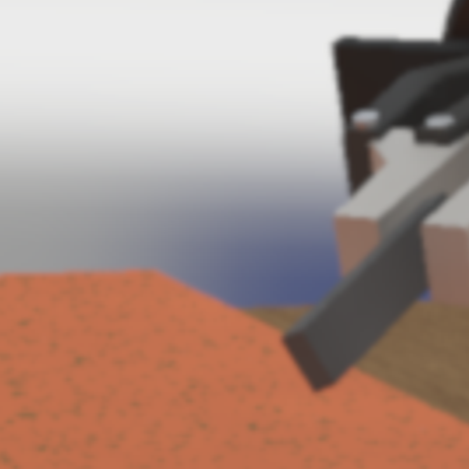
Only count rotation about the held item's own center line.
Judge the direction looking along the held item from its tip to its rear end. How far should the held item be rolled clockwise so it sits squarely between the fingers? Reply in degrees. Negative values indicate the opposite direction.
26

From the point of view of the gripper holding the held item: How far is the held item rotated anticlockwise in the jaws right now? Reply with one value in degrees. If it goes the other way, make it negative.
-26

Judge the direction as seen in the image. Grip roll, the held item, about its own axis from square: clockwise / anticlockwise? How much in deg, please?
26 degrees anticlockwise
